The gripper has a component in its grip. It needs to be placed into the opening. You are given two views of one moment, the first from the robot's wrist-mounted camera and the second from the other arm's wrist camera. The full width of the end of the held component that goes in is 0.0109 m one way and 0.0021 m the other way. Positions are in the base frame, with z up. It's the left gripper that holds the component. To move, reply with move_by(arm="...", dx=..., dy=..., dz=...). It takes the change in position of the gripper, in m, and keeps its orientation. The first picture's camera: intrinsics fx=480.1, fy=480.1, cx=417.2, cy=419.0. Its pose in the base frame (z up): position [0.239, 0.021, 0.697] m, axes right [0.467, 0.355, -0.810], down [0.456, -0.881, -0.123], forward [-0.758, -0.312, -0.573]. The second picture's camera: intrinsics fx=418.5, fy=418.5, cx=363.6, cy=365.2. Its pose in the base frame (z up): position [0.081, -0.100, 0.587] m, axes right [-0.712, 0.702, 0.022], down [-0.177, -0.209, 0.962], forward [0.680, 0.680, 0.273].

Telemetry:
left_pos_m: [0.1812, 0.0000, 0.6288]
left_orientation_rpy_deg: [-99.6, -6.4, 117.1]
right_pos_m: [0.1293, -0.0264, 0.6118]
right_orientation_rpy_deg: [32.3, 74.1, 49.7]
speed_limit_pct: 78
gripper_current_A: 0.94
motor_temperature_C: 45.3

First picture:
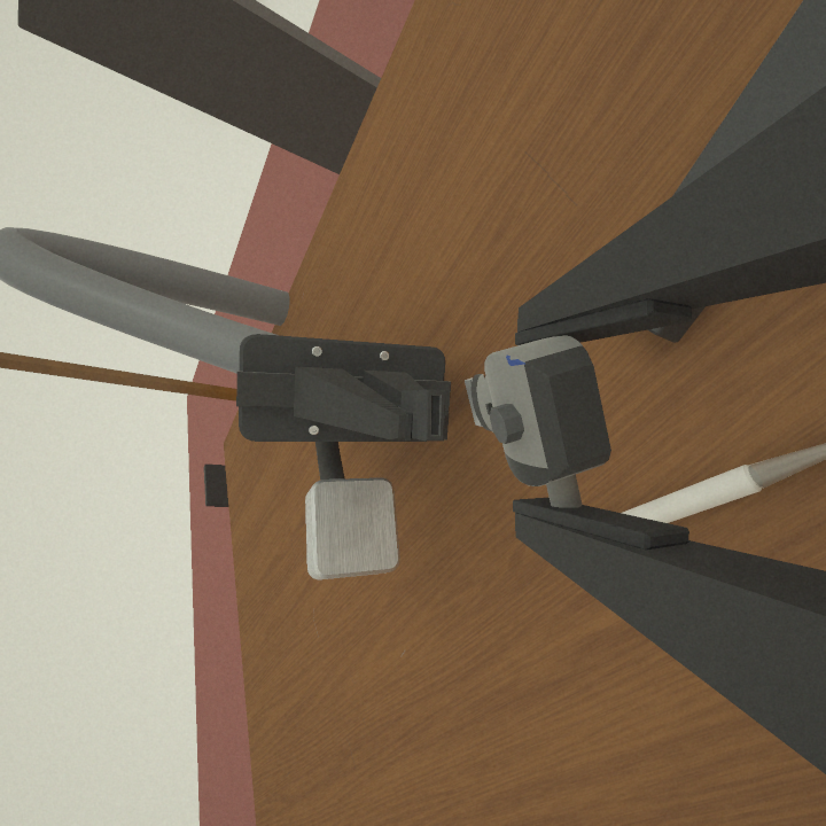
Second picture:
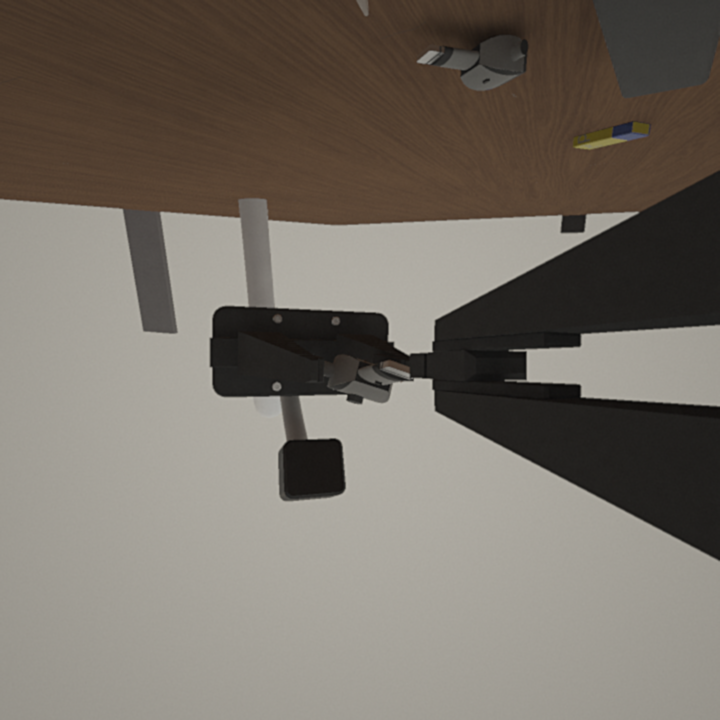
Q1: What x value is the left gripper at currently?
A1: 0.1812
